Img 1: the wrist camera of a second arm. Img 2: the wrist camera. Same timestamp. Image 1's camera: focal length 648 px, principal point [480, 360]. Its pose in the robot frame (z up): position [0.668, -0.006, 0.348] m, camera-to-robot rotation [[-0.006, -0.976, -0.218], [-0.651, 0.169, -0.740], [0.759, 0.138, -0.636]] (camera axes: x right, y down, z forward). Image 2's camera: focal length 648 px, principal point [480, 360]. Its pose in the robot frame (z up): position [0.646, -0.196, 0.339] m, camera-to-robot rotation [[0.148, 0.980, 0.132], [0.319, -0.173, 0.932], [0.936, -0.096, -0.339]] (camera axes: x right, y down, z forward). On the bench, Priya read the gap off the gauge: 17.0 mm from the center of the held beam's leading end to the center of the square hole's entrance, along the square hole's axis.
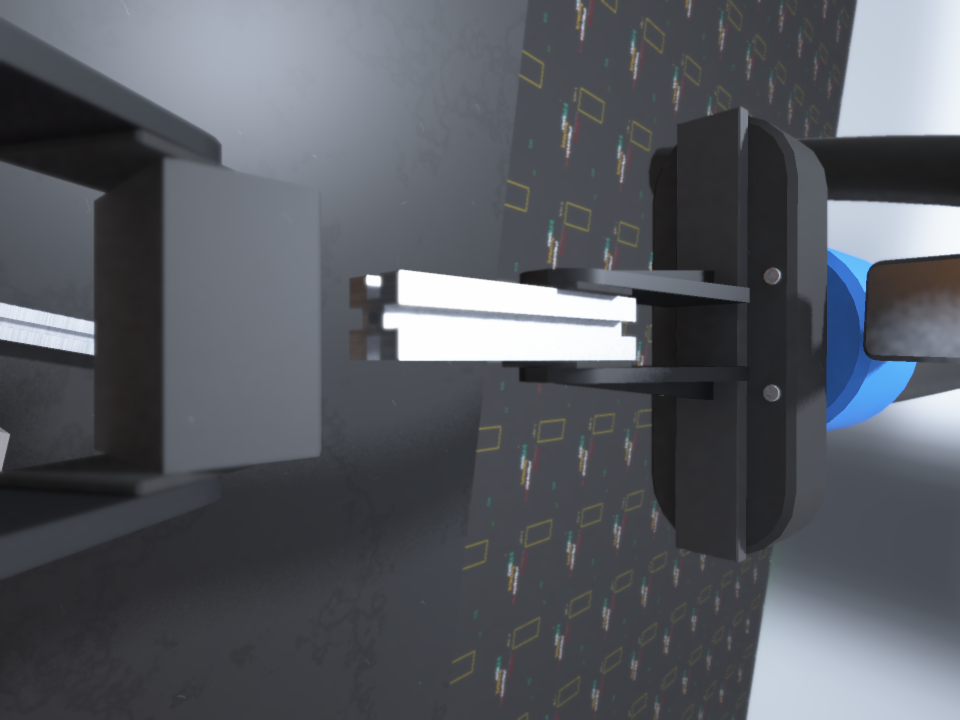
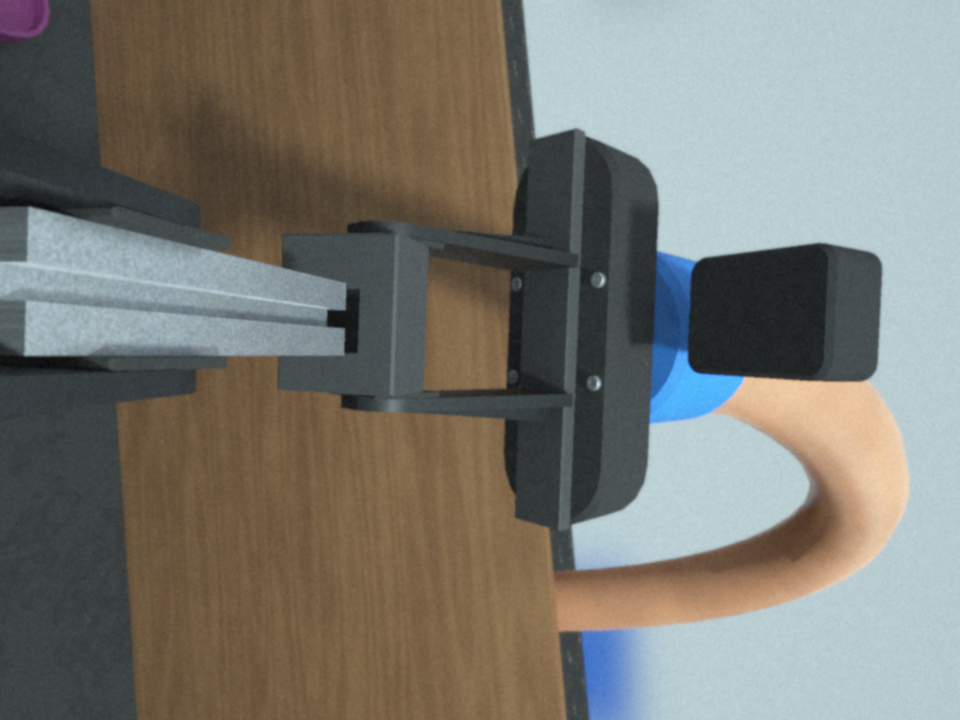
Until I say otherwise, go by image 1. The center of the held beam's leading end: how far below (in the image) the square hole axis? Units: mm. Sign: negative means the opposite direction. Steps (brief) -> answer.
Tip at [373, 317], square hole at [268, 316]
Gap along the axis ≈ 17.0 mm
Pushed straight in, it lands at [283, 312]
Its miss has a component of 4.5 px toward the top of the picture
Scale that way ≈ 6.29 px/mm
Offset = 4.5 / 6.29 = 0.7 mm
Final answer: -0.7
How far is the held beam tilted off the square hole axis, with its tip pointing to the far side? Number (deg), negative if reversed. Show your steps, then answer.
Tip at [373, 317]
50 mm back along its center line: [554, 327]
If it were straight, that would be at [554, 327]
The difference has a component of 0.4 px to the near side
At about 3.41 px/mm, that's 0.4 / 3.41 = 0.1 mm
Its back end leans asin(0.1 / 50) = 0° that way
Final answer: 0
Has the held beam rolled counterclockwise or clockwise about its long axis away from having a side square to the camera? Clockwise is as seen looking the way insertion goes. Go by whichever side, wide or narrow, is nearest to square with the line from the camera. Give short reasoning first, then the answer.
Across its tip, its midline runs from [373, 360] to [373, 274]
Square to the camera, that would run from [371, 360] to [375, 274]
So it's rolled about 5° clockwise
Final answer: clockwise
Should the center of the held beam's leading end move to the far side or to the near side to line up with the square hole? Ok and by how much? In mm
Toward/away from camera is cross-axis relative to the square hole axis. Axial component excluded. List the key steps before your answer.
Image 1: tip at [373, 317], square hole at [268, 316]
Image 2: tip at [312, 318], square hole at [329, 320]
Let g be the gap along the axis, d the offset away from image 1's camera, and s the offset downward in image 1
s ≈ -0.7 mm
In image 1 it looks 17.4 mm out along the axis: 0.9 g - 0.44 d = 17.4
In image 2 it looks 3.5 mm out along the axis: 0.46 g + 0.88 d + 0.13 s = 3.5
Solving: g = 17.0 mm, d = -4.8 mm
Final answer: far side, 4.8 mm
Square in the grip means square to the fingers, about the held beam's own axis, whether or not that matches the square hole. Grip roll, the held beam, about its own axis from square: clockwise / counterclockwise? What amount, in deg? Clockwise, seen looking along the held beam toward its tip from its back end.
0 degrees
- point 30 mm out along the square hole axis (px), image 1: [414, 323]
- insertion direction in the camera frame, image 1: [-0.71, 0.00, -0.70]
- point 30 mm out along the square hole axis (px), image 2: [256, 312]
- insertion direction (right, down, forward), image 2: [0.25, -0.01, 0.97]
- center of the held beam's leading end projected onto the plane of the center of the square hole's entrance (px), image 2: [348, 322]
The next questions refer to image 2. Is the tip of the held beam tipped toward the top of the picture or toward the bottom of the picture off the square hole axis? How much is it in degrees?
0 degrees
